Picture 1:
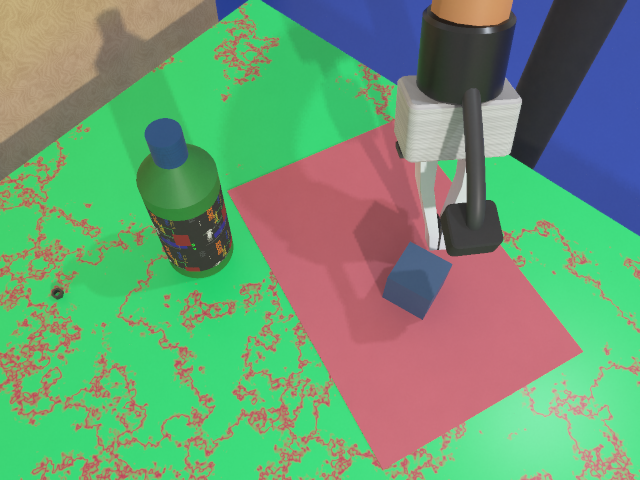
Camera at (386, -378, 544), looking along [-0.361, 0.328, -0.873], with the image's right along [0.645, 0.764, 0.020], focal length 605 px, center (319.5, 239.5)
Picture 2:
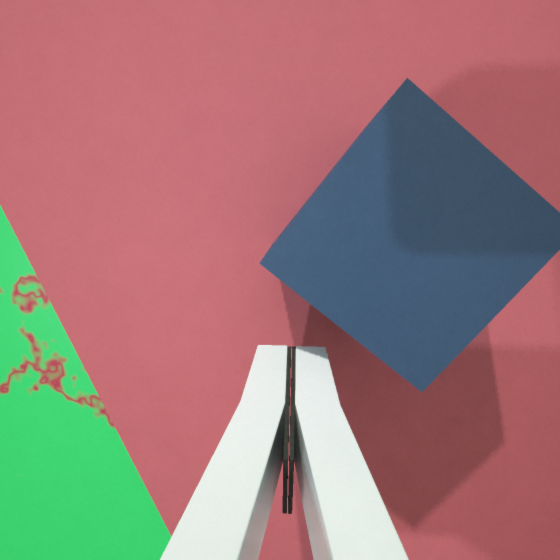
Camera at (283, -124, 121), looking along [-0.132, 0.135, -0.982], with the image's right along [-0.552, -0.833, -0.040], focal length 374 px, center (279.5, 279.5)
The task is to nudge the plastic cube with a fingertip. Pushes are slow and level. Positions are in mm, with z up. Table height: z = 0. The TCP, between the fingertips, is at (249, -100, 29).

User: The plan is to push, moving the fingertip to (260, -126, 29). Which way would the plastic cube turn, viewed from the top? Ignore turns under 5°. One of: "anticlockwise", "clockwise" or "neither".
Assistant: neither

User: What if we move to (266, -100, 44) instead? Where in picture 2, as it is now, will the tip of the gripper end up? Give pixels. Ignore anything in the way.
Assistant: (247, 339)
